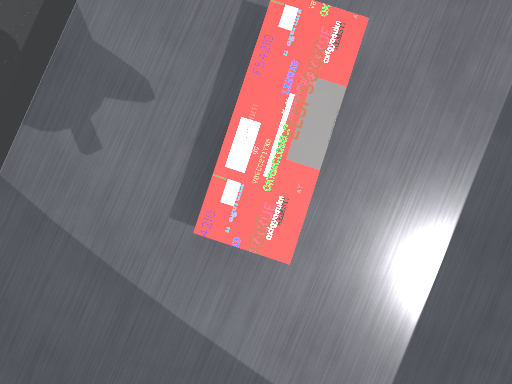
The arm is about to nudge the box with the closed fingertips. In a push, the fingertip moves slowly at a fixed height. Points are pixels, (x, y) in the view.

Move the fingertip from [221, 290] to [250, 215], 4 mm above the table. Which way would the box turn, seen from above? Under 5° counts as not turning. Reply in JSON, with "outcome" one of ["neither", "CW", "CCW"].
{"outcome": "neither"}
